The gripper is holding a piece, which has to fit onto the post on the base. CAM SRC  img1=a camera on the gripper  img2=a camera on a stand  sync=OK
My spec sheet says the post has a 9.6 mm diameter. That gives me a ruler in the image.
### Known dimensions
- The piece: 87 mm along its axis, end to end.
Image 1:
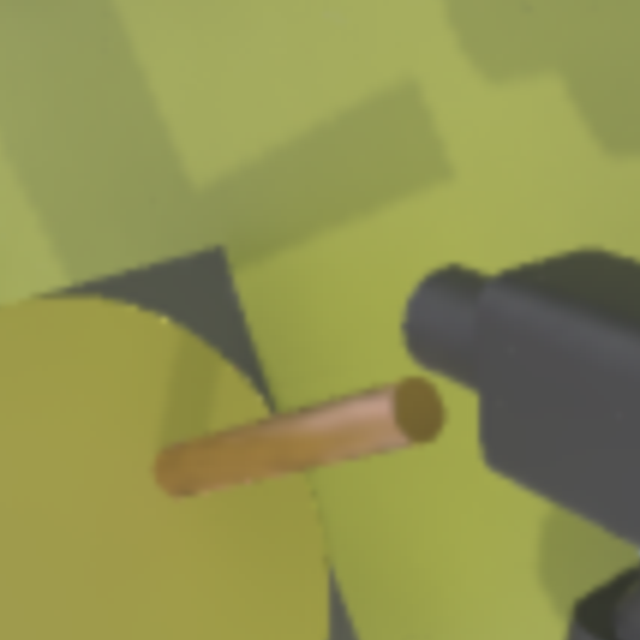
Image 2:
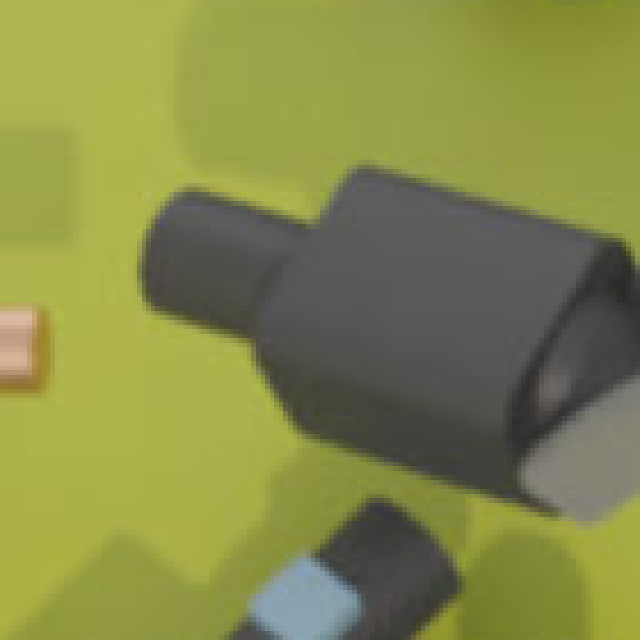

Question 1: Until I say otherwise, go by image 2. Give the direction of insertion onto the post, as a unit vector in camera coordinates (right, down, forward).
[-1.00, 0.00, 0.09]

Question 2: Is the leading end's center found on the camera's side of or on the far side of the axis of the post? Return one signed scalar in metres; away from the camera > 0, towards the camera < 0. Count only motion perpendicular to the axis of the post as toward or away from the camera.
0.0040

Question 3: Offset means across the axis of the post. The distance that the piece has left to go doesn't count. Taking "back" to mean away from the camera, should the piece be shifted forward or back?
forward

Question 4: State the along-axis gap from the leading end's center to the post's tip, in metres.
0.0138

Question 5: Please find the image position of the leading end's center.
(177, 251)

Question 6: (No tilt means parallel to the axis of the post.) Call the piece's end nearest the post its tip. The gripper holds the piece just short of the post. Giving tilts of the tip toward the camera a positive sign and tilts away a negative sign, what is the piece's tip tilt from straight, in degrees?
-22.2°

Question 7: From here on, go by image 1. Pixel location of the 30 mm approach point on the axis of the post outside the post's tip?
(572, 371)

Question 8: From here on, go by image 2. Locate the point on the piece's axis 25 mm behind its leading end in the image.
(368, 310)

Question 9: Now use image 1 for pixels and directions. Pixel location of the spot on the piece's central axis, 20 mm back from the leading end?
(544, 359)

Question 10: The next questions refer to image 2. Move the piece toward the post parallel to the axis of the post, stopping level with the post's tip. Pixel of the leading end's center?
(51, 251)

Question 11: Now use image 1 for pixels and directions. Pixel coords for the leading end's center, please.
(445, 317)

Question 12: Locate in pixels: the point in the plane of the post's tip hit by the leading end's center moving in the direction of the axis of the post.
(381, 338)

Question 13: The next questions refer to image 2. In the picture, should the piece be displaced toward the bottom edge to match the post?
Yes

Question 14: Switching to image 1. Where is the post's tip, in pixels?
(418, 410)

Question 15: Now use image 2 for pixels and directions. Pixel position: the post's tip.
(42, 350)

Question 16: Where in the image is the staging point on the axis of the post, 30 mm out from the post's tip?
(319, 351)

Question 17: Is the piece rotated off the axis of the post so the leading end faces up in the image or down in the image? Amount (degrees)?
14.7° up

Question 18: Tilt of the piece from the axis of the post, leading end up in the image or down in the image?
Up

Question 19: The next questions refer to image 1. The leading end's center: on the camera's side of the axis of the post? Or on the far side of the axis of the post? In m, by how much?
0.0031 m to the camera's side

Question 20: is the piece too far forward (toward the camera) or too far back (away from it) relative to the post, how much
too far forward, 3.1 mm
